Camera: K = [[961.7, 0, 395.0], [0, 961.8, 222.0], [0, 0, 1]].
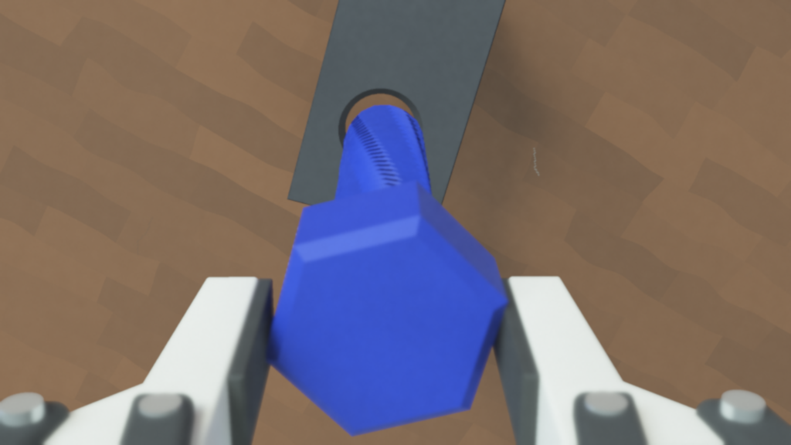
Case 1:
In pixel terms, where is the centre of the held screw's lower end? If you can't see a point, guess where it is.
[384, 142]
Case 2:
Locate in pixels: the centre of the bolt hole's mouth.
[380, 130]
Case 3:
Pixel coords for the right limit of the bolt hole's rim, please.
[416, 130]
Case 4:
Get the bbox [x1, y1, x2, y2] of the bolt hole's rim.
[345, 95, 415, 164]
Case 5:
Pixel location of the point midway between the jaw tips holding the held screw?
[383, 311]
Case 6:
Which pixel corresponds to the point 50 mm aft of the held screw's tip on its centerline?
[384, 202]
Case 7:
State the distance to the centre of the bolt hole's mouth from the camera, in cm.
28.4 cm
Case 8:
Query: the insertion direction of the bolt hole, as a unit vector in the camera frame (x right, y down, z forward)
[-0.02, -0.32, 0.95]
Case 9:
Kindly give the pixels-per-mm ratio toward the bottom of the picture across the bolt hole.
3.3
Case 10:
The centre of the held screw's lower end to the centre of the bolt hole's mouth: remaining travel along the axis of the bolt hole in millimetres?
Can't tell exactly from nearly end-on: probably 29 to 58 mm. A side view would help.
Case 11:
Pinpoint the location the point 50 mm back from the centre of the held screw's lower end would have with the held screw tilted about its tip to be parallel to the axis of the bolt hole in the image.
[387, 201]
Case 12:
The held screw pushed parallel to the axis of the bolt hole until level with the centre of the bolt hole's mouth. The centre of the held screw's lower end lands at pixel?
[382, 108]
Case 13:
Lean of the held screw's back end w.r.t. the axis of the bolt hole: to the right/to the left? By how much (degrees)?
left, 1°
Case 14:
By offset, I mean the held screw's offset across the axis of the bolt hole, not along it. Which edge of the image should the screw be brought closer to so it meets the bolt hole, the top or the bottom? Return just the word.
bottom
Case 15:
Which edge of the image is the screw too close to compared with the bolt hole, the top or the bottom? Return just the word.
top
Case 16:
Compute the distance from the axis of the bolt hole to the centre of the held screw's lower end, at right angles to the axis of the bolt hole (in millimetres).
6.6 mm
